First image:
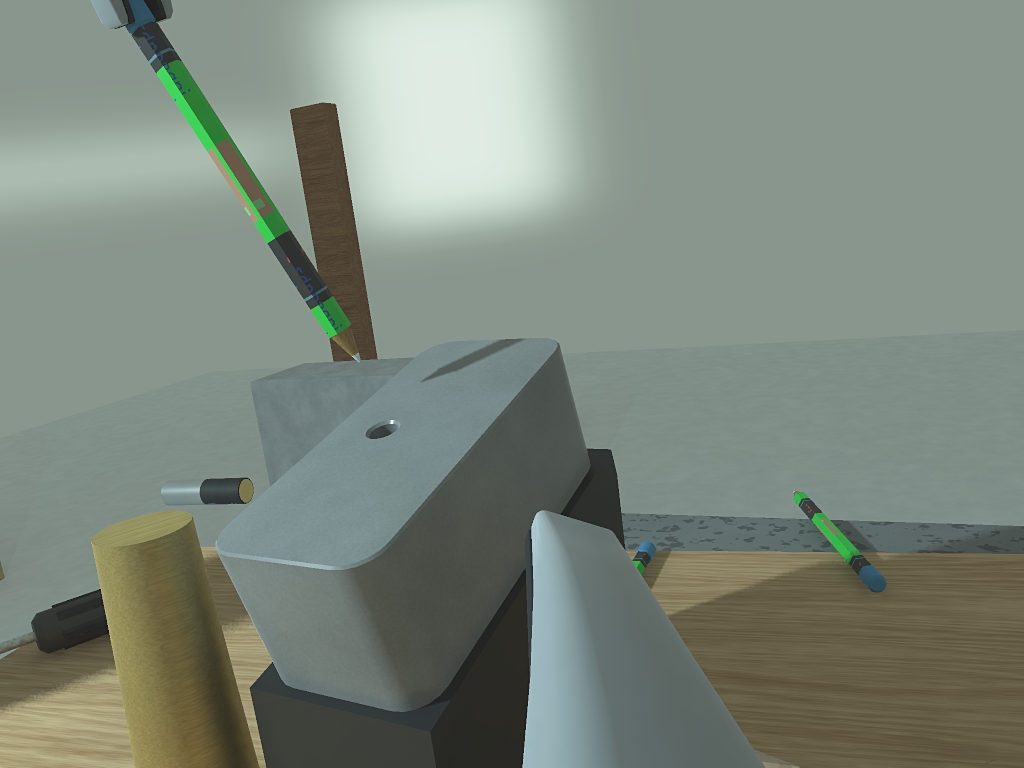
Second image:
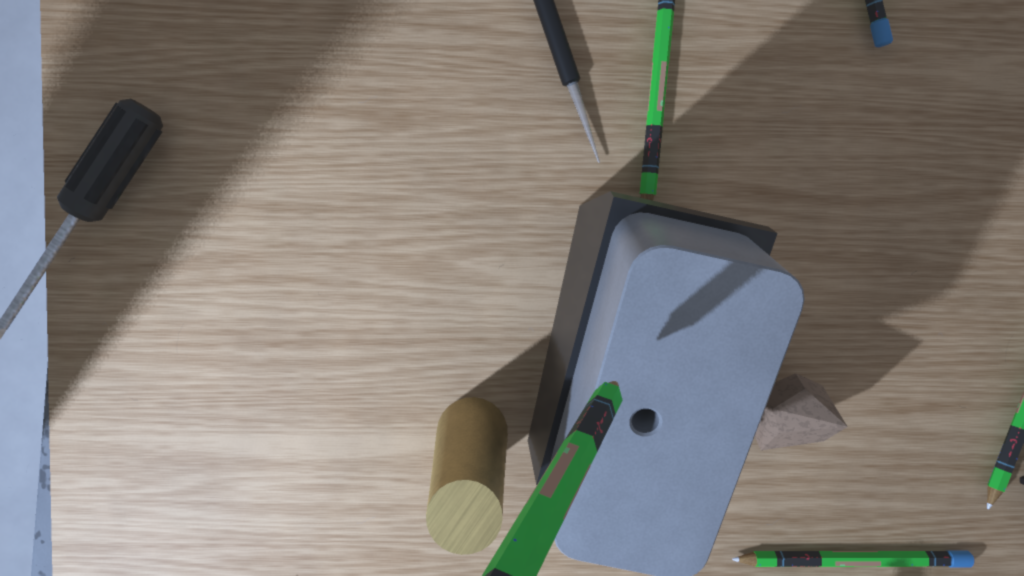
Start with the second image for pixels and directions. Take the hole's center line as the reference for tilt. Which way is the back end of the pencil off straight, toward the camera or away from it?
Toward the camera, by 10.1°.

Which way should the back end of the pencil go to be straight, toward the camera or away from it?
Away from the camera, by 10.1°.

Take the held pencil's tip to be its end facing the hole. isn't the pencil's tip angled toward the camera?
no

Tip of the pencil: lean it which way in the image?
Left

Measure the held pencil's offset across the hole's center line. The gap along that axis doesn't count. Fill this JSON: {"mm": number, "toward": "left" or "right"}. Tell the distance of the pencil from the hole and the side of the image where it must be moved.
{"mm": 5.1, "toward": "right"}

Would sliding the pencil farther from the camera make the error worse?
No

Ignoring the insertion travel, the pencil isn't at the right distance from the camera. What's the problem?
It's too close to the camera.
